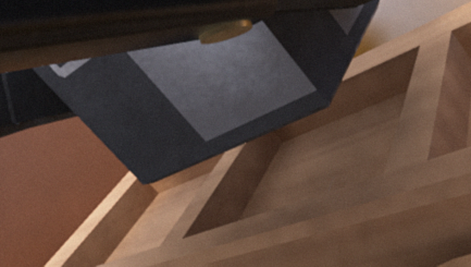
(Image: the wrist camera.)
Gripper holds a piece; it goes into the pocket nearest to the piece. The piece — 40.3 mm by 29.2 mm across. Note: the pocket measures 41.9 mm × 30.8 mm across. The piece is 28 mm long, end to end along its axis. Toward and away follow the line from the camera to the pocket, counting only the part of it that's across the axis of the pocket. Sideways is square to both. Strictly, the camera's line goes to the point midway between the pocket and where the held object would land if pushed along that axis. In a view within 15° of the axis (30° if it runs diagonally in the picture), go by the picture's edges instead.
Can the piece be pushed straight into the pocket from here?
Yes. It's lined up and straight, so guide it straight in.
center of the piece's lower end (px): (269, 92)
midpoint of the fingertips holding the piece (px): (251, 23)
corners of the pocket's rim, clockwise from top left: (261, 118), (420, 45), (383, 174), (182, 238)
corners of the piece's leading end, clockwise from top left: (234, 84), (377, 7), (329, 106), (153, 183)
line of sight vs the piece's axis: 74 degrees
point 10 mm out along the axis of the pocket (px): (270, 95)
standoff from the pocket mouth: 10.4 mm
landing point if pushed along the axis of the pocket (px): (305, 137)
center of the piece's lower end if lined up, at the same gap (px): (268, 93)
